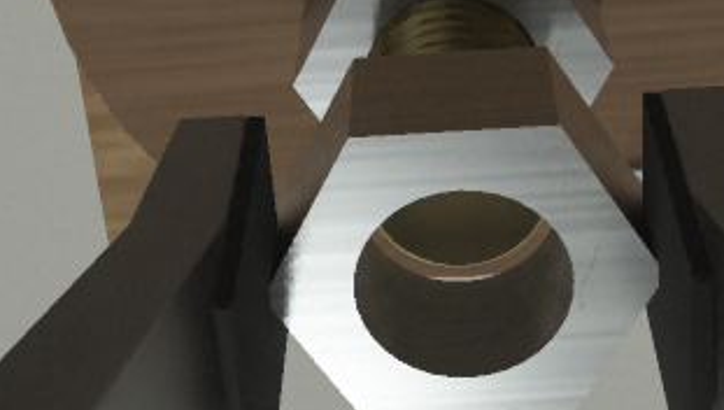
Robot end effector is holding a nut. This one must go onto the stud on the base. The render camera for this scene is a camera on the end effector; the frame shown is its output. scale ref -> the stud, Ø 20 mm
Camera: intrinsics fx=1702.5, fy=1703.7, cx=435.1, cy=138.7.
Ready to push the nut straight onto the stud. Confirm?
Yes. It's lined up and straight, so push it straight on.
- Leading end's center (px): (459, 195)
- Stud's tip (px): (458, 189)
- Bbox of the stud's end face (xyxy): [369, 109, 547, 265]
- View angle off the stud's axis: 29 degrees
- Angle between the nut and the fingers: 0 degrees
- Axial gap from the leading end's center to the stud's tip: 0.0014 m
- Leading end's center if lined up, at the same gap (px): (459, 195)
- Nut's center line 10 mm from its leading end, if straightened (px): (461, 247)
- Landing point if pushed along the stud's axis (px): (458, 189)
